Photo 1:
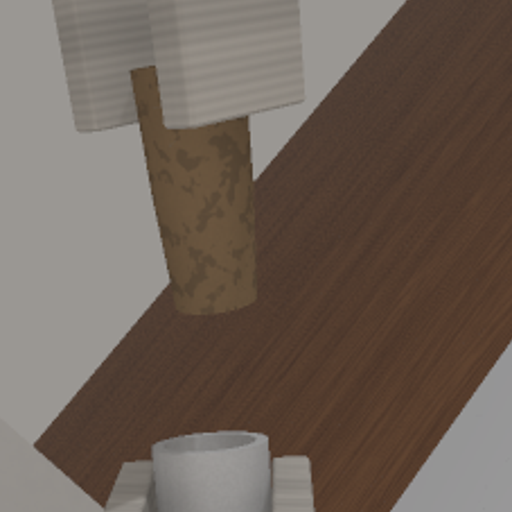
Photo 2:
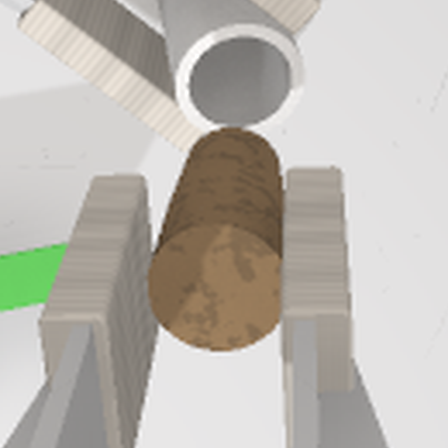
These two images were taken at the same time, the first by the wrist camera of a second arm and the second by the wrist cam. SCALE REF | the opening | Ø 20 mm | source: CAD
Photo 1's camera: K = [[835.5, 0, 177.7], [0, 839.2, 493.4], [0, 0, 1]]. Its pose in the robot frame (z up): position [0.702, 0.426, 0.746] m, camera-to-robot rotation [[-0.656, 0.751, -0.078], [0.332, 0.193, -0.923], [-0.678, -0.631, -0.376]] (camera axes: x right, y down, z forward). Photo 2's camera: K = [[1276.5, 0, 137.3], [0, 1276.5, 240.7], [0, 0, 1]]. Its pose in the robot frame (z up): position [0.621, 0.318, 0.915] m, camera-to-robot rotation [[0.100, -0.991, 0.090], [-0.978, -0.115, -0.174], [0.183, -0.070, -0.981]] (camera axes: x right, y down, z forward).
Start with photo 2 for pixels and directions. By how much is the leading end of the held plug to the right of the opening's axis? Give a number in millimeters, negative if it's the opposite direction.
-5.3

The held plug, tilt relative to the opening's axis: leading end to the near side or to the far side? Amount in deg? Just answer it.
Far side, 13°

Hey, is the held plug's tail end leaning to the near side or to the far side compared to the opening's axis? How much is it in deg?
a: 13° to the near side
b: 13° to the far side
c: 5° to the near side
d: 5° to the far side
a

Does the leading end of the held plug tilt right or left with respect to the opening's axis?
Right
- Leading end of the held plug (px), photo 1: (216, 301)
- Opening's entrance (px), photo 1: (209, 442)
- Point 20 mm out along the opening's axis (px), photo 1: (202, 348)
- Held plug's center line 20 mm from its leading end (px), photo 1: (203, 198)
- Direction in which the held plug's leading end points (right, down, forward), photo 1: [0.14, 0.87, 0.47]
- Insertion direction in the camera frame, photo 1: [0.08, 0.97, 0.23]
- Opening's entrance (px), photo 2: (240, 83)
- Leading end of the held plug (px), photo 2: (232, 171)
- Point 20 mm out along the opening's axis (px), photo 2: (255, 138)
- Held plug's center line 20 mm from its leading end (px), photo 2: (226, 220)
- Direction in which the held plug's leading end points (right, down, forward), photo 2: [0.12, -0.44, 0.89]
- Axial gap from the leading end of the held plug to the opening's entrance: 29.3 mm
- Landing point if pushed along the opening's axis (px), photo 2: (212, 87)
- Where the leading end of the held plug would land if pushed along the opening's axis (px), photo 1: (226, 444)

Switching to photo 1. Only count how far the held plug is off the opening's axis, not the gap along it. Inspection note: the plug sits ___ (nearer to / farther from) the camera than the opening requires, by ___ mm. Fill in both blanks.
Nearer to, 4.0 mm
